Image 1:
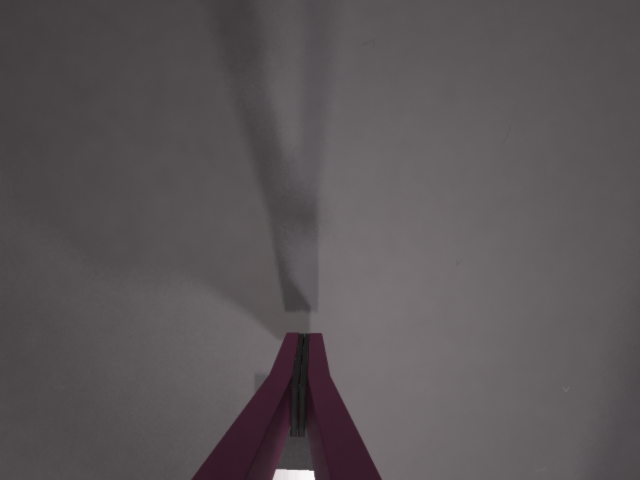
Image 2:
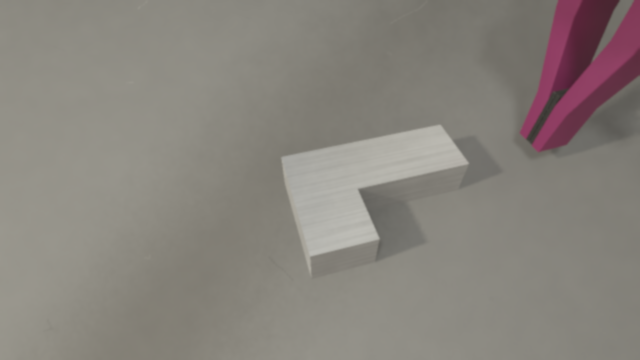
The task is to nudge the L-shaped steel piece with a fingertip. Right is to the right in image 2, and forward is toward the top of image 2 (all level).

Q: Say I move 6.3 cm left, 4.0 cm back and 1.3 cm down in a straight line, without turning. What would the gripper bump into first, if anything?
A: The L-shaped steel piece
